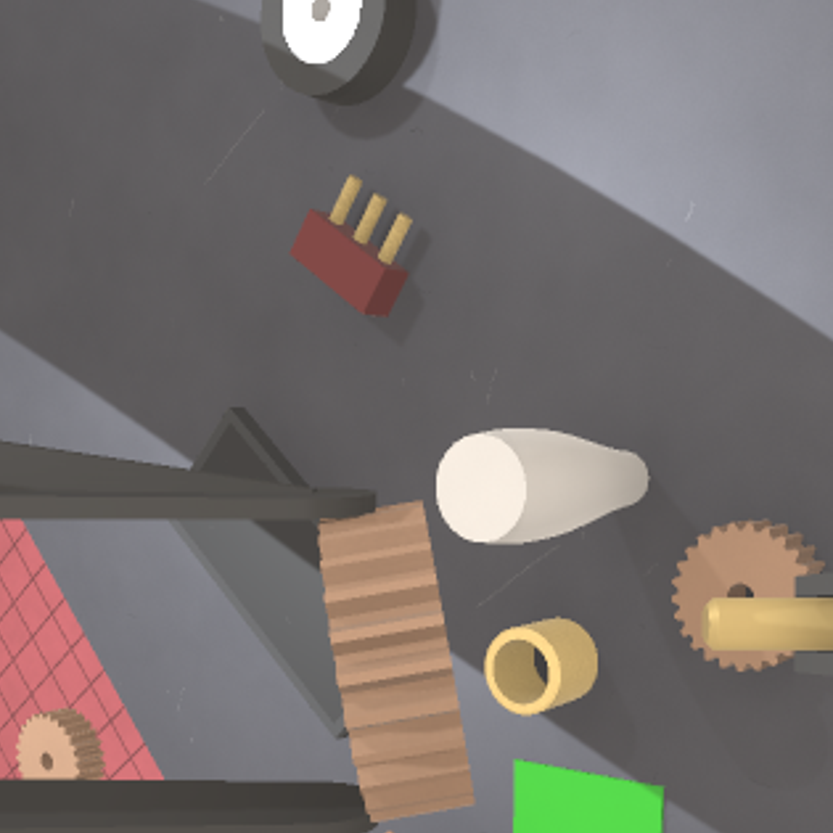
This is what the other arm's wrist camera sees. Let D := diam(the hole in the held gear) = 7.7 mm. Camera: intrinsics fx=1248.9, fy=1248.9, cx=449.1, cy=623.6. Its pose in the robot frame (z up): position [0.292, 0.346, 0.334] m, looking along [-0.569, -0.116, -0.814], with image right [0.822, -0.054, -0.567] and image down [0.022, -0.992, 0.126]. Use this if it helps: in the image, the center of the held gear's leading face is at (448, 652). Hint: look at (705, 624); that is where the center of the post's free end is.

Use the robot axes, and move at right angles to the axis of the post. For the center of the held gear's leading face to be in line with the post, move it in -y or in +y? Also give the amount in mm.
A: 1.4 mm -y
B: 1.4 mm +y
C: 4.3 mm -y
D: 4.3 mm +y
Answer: D

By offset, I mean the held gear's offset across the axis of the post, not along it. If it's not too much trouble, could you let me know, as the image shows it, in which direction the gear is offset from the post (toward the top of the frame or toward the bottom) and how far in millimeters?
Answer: Toward the bottom of the frame, 3.7 mm

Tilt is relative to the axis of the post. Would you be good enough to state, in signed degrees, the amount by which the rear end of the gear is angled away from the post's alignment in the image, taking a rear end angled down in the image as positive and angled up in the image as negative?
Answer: +10°

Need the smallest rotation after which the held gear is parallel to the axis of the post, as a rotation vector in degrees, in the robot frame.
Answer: [-6, -1, -8]

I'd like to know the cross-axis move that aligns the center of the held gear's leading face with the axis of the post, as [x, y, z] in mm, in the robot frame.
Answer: [2.7, 4.3, 3.4]

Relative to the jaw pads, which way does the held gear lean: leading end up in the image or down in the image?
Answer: Up

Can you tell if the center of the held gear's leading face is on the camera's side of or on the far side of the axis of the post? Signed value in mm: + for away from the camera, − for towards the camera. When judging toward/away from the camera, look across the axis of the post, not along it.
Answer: 4.8
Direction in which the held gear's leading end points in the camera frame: [0.99, -0.17, 0.01]
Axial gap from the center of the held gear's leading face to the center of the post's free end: 33.0 mm
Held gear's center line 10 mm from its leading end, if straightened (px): (372, 652)
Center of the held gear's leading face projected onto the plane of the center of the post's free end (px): (697, 652)
